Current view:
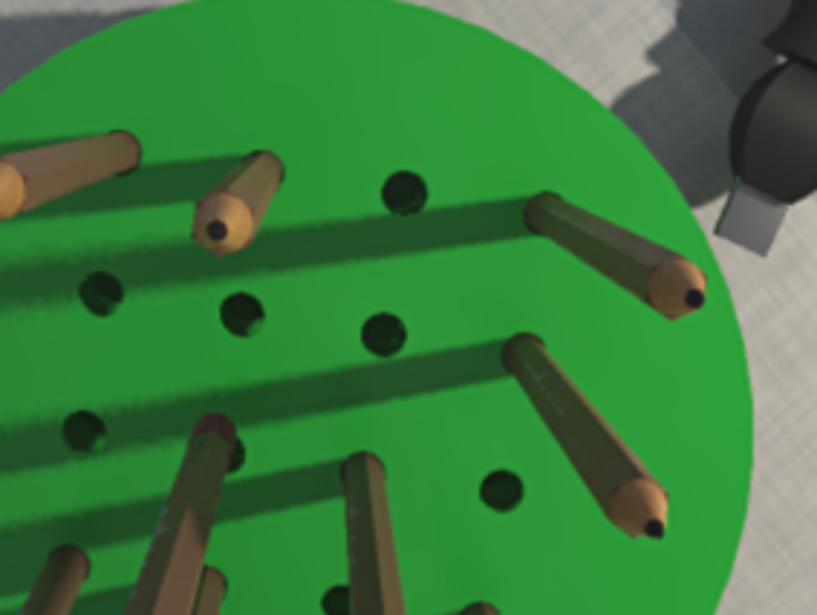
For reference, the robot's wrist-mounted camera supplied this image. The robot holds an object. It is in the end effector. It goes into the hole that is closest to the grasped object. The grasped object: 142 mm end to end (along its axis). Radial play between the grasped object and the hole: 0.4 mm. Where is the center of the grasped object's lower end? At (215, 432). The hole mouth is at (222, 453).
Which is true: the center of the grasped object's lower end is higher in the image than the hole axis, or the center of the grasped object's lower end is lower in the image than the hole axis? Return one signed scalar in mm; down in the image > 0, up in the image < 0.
-6.7
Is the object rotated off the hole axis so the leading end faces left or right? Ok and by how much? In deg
0 deg
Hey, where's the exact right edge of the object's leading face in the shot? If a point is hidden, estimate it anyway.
(231, 432)
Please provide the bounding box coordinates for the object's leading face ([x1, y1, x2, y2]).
[199, 417, 231, 448]
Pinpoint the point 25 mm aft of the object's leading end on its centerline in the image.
(203, 469)
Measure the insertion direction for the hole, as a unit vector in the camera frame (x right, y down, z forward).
[-0.03, -0.08, 1.00]
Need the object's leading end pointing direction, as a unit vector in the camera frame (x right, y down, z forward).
[-0.03, -0.08, 1.00]
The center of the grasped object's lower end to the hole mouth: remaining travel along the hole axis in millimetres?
Hard to tell when looking along the axis: roughly 6 to 34 mm. A side view would settle it.
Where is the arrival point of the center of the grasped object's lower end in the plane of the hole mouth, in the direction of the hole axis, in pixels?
(220, 414)
